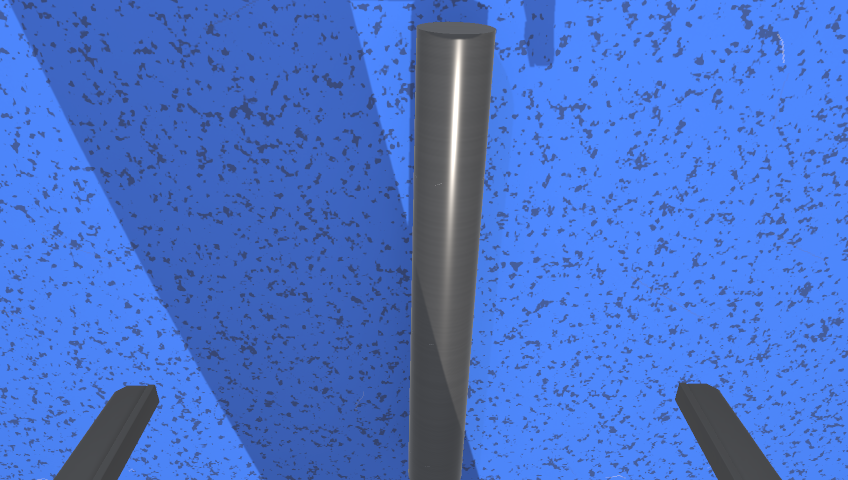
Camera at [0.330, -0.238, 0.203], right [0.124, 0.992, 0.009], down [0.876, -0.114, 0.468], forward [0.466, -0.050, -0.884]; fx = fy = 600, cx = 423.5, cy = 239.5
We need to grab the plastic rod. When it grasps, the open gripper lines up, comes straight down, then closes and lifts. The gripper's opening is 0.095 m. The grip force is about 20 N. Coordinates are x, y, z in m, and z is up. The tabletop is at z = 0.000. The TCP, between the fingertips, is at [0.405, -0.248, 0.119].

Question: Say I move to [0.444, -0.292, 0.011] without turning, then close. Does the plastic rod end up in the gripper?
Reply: No.
